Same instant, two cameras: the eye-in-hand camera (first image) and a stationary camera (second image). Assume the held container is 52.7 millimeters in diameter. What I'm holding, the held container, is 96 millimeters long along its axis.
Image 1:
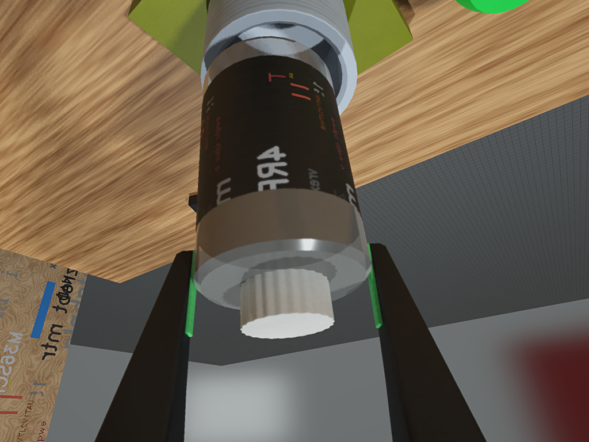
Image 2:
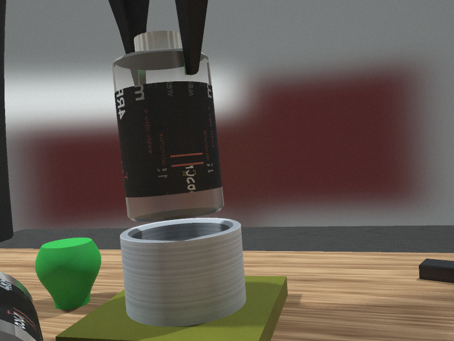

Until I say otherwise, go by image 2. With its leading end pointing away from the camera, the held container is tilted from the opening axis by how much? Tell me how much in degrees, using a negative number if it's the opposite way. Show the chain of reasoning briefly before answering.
If it were straight, the held container would be seen about 82° from end-on
It's seen about 84° from end-on
Its back end leans 84 - 82 = 2° further from the camera, so its leading end points nearer to the camera
Answer: -2
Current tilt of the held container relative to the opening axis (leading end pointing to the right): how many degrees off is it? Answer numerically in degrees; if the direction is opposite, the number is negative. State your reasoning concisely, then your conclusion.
Leading end at (176, 214)
50 mm back along its center line: (167, 123)
If it were straight, that would be at (169, 122)
The difference has a component of 2.3 px to the left
At about 1.85 px/mm, that's 2.3 / 1.85 = 1.2 mm
Its back end leans asin(1.2 / 50) = 1° that way, so its leading end points to the right
Answer: 1
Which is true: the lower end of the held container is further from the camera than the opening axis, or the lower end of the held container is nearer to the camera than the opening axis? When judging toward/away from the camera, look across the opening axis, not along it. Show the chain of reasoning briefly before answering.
Image 2: leading end at (176, 214), opening at (181, 228)
Image 1: leading end at (268, 93), opening at (279, 87)
Let g be the gap along the axis, d the offset away from image 2's camera, and s the offset to the right in image 2
s ≈ -1.8 mm
In image 2 it looks 7.9 mm out along the axis: 0.98 g + 0.18 d = 7.9
In image 1 it looks -4.8 mm across the axis (right is positive): 0.87 d - 0.49 s = -4.8
Solving: g = 9.3 mm, d = -6.5 mm
Answer: Nearer
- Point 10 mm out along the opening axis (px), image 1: (280, 103)
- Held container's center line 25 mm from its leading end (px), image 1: (272, 138)
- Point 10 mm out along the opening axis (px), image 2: (179, 210)
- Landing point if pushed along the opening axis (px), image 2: (178, 230)
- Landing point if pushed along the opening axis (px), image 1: (268, 78)
